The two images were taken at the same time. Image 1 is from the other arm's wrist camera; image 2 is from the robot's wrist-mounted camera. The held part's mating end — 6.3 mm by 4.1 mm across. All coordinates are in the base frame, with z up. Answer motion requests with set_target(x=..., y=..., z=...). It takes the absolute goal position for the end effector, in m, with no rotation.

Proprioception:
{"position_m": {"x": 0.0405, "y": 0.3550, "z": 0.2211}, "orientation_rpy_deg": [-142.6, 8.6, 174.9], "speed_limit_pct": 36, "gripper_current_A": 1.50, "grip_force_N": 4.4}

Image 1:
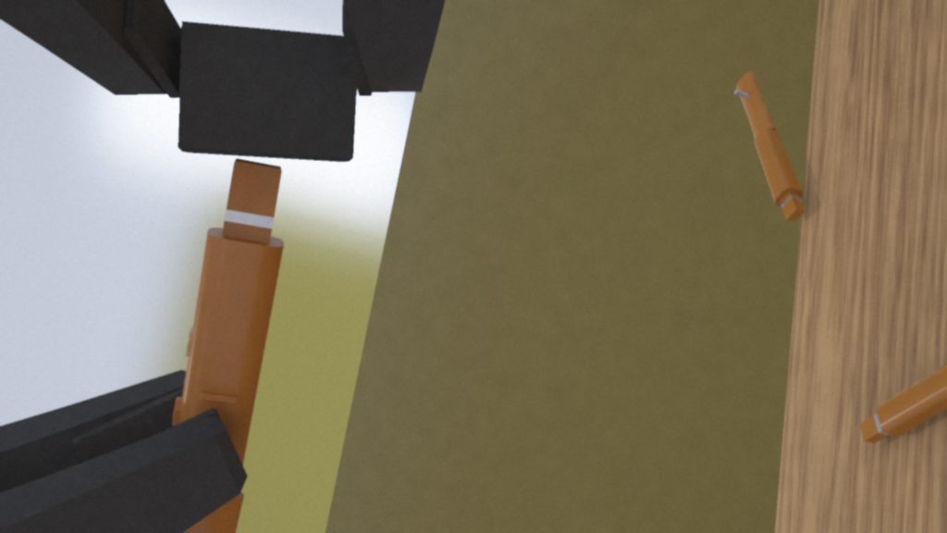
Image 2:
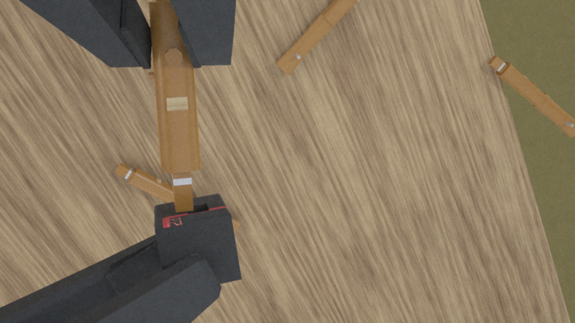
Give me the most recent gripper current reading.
1.50 A
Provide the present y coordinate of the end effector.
0.3550
